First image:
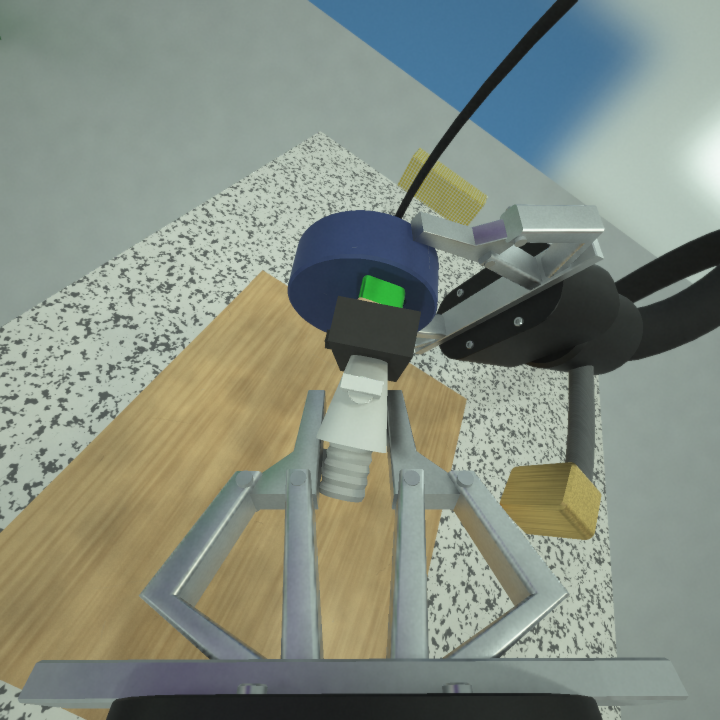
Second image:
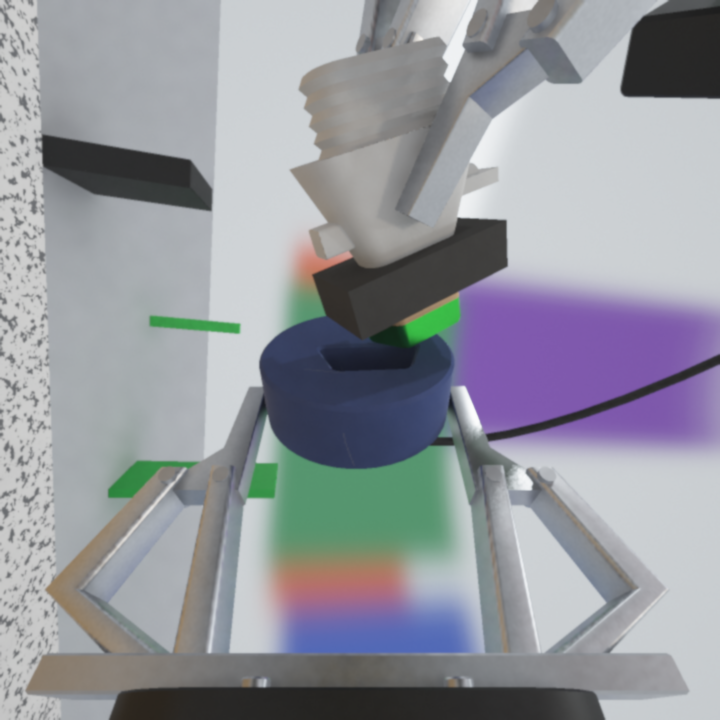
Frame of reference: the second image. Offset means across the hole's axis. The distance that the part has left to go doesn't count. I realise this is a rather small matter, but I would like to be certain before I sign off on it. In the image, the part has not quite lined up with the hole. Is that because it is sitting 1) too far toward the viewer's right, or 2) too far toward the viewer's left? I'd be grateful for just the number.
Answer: 1
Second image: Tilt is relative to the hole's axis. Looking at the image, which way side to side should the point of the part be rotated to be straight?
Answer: Left
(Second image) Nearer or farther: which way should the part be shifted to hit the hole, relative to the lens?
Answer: Nearer
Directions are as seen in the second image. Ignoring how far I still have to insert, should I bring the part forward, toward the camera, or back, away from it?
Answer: I should bring it forward.
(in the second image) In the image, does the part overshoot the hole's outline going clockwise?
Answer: No.
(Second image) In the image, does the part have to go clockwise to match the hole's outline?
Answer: Yes.
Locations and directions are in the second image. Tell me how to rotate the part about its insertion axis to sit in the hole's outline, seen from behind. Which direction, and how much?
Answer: Clockwise, 25 degrees
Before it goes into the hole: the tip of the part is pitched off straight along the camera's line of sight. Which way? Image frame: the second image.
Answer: Away from the lens
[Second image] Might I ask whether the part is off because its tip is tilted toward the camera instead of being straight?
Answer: No
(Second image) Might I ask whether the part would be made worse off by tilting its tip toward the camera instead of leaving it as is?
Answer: No
